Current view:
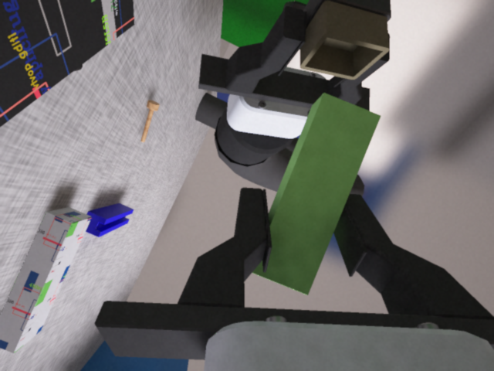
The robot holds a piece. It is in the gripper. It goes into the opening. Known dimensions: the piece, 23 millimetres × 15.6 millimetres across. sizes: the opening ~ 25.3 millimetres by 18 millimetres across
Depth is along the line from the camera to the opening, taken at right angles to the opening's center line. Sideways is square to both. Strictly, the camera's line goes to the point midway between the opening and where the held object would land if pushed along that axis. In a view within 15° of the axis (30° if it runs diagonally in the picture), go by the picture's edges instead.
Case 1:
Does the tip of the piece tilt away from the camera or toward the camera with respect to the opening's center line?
Toward
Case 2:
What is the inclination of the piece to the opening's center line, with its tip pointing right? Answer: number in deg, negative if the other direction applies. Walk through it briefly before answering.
Tip at [344, 110]
50 mm back along its center line: [297, 225]
If it were straight, that would be at [347, 236]
The difference has a component of 50.2 px left
At about 2.72 px/mm, that's 50.2 / 2.72 = 18.5 mm
Its tail end leans asin(18.5 / 50) = 22° that way, so its tip points right
=> 22
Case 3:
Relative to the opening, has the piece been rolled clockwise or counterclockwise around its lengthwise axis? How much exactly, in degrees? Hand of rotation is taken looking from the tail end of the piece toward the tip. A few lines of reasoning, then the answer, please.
Across its tip, its midline runs from [317, 99] to [370, 120]
Matched to the opening, that would run from [319, 97] to [367, 121]
So it's rolled about 11° counterclockwise
=> Counterclockwise, 11 deg
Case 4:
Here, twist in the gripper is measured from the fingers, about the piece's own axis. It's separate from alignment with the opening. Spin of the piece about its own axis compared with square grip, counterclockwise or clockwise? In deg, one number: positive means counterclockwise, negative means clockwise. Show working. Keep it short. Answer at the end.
Across its tip, its midline runs from [317, 99] to [370, 120]
Square in the fingers, that would run from [317, 99] to [369, 120]
So it's rolled about 2° counterclockwise
=> 2
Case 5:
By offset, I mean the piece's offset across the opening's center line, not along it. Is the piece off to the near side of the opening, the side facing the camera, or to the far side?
near
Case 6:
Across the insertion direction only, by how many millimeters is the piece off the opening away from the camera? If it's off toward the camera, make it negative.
-1.9 mm
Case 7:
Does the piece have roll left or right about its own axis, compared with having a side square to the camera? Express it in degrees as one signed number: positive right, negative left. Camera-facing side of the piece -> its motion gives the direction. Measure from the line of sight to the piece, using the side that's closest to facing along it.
15
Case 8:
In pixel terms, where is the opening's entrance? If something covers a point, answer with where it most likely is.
[341, 59]
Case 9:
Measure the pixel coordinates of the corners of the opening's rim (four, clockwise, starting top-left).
[327, 37], [383, 51], [353, 77], [304, 66]
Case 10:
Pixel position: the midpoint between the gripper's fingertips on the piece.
[298, 203]
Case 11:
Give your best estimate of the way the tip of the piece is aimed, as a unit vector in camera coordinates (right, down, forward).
[0.37, -0.93, -0.01]
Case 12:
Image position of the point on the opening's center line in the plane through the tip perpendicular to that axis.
[343, 112]
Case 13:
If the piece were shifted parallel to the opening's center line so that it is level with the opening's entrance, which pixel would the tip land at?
[342, 56]
